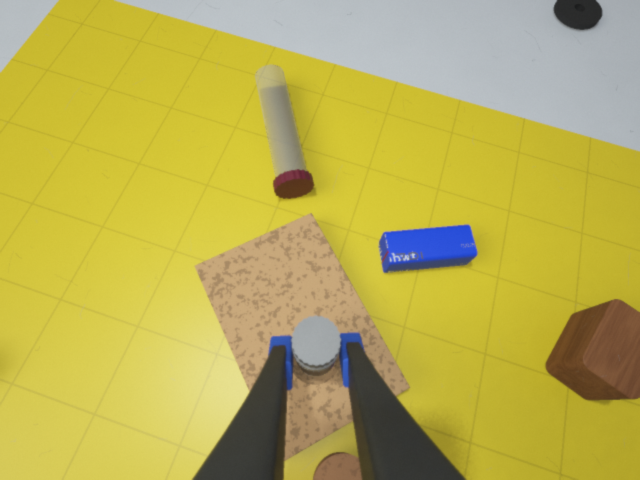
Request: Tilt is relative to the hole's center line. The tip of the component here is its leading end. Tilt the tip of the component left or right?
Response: Left

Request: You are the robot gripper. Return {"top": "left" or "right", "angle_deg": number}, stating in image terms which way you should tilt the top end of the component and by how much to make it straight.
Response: {"top": "right", "angle_deg": 2}
